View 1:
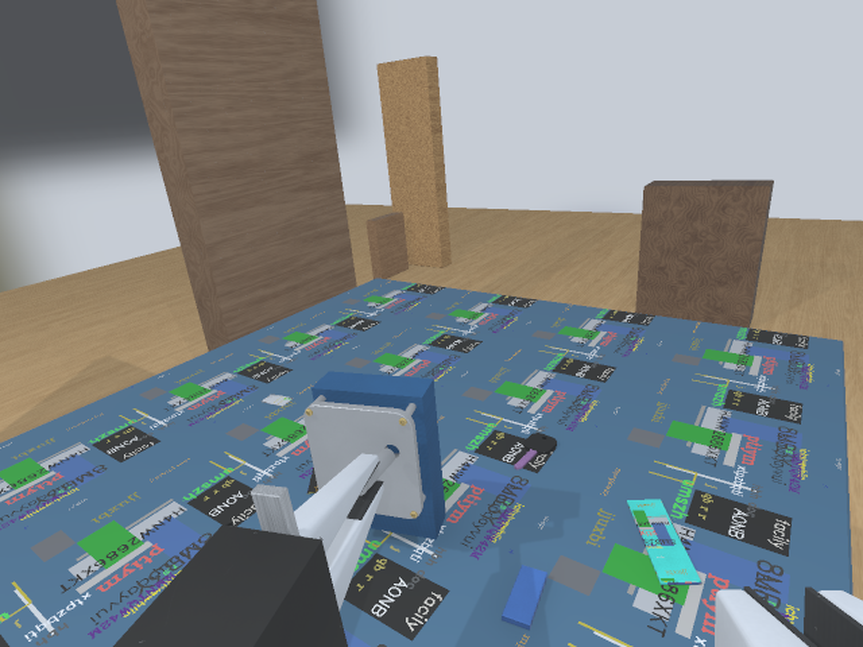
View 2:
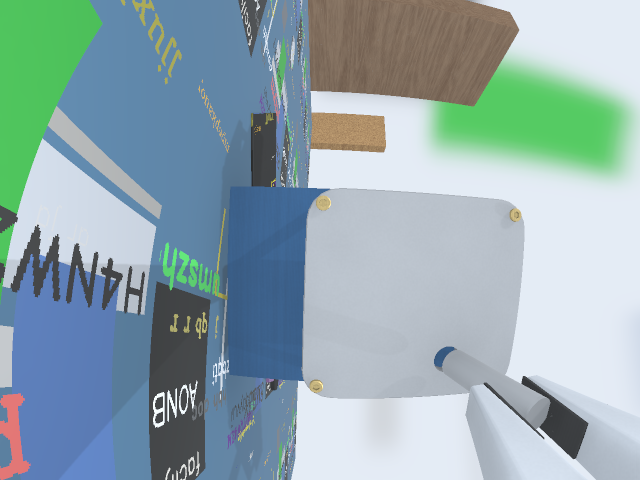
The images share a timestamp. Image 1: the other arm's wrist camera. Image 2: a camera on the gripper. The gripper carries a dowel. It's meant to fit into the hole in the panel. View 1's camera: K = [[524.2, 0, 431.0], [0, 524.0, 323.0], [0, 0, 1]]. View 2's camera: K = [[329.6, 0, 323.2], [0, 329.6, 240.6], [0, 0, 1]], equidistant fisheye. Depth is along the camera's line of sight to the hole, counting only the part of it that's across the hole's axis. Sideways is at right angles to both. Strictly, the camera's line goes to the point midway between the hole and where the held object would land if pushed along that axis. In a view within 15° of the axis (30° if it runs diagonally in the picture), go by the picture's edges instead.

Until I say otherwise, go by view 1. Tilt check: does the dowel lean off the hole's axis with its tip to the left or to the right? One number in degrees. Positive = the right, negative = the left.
7
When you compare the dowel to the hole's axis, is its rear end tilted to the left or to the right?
left
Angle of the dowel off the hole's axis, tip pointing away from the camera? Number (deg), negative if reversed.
11
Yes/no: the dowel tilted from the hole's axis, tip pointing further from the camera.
yes
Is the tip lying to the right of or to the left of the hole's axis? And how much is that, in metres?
left, 0.001 m
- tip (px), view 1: (387, 456)
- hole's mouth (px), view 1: (391, 451)
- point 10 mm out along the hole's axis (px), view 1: (386, 461)
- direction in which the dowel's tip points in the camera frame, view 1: [0.30, -0.16, 0.94]
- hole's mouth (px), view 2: (447, 359)
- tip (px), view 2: (454, 363)
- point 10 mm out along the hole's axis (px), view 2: (456, 369)
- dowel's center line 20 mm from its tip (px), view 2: (488, 384)
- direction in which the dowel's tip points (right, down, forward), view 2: [-0.22, -0.04, 0.97]
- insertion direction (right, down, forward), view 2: [0.00, -0.03, 1.00]
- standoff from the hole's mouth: 0.006 m
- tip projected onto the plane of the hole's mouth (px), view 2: (448, 357)
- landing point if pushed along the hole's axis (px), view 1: (390, 450)
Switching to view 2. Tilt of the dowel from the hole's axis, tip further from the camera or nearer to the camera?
nearer
